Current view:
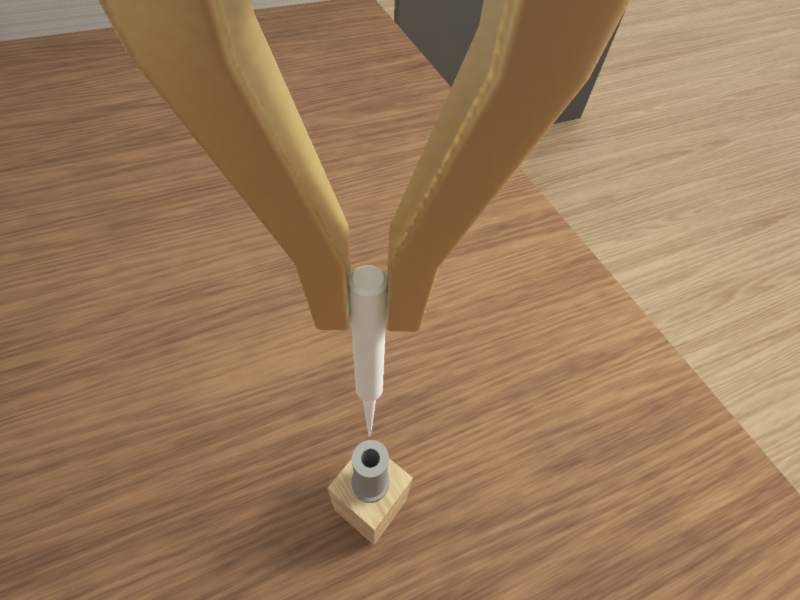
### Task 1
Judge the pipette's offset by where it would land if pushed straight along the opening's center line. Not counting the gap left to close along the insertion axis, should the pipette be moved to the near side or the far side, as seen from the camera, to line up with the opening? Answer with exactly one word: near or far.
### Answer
far
